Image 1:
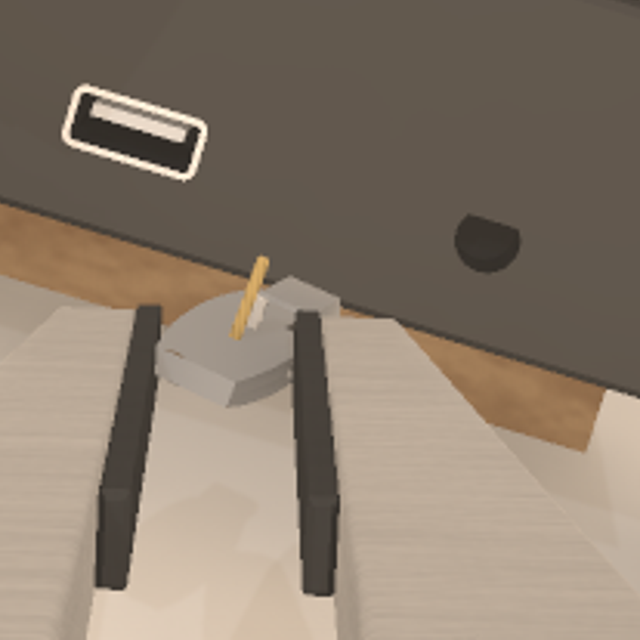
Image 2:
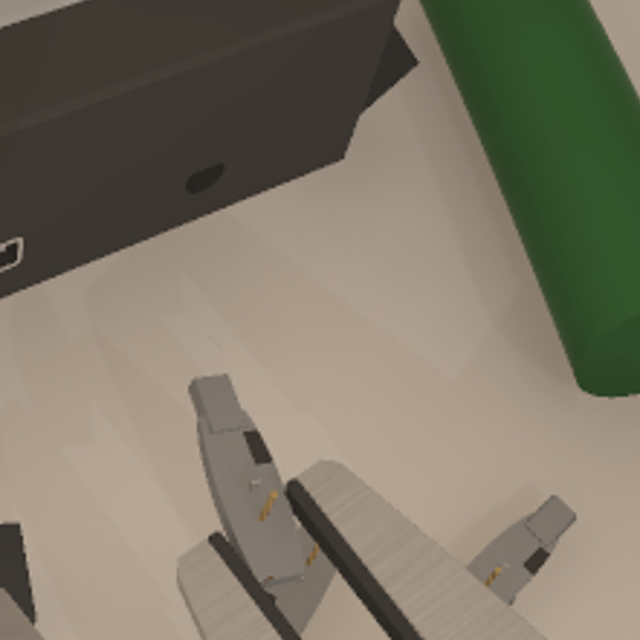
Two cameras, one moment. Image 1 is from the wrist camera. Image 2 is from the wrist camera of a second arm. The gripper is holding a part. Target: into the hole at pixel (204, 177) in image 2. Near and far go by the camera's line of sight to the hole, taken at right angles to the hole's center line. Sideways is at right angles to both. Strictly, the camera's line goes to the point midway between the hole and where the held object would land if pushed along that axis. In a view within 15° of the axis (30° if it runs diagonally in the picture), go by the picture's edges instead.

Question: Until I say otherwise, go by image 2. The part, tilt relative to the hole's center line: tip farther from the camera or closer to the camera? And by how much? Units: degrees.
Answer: farther, 9°
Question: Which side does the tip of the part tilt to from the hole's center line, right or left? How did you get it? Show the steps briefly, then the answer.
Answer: Tip at (208, 382)
20 mm back along its center line: (255, 512)
If it were straight, that would be at (291, 502)
The difference has a component of 34.3 px left
At about 7.91 px/mm, that's 34.3 / 7.91 = 4.3 mm
Its rear end leans asin(4.3 / 20) = 12° that way, so its tip points right
Answer: right
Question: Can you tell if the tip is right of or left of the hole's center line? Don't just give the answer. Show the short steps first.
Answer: Tip at (208, 382), hole at (204, 177)
Gap along the axis ≈ 27.6 mm
Pushed straight in, it lands at (102, 232)
Its miss has a component of 114.9 px left
Scale that way ≈ 7.06 px/mm
Offset = 114.9 / 7.06 = 16.3 mm
Answer: left
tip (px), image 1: (308, 304)
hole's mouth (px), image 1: (487, 240)
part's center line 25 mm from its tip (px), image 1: (213, 362)
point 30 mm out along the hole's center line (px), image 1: (510, 330)
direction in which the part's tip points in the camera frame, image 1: [0.25, 0.04, 0.97]
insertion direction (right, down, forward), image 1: [0.01, -0.07, 1.00]
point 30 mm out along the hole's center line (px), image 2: (324, 334)
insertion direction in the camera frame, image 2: [-0.48, -0.73, 0.49]
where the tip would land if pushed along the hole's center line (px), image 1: (317, 225)
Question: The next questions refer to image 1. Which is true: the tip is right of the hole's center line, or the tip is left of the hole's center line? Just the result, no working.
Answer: left
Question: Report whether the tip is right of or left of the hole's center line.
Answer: left
